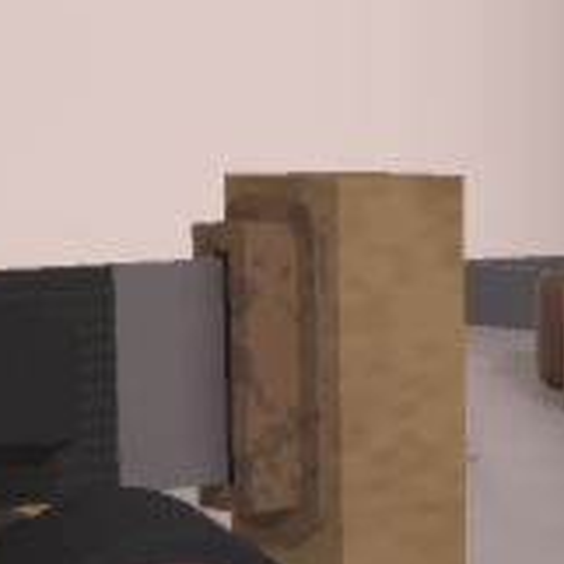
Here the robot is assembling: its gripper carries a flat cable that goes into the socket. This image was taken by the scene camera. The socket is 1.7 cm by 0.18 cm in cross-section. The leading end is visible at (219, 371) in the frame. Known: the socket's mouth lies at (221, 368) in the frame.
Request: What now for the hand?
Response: It's lined up and straight, so push it straight in.
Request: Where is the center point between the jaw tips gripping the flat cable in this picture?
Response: (25, 421)
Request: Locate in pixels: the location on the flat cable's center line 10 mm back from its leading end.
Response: (112, 380)
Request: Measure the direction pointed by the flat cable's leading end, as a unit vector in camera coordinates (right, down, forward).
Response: [0.65, -0.16, 0.75]
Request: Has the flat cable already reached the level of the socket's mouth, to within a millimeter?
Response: Yes
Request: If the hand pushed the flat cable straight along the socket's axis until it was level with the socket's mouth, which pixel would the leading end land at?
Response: (221, 371)
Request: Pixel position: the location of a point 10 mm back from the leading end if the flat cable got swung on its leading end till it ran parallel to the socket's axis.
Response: (112, 380)
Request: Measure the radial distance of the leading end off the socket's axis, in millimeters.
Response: 0.2 mm
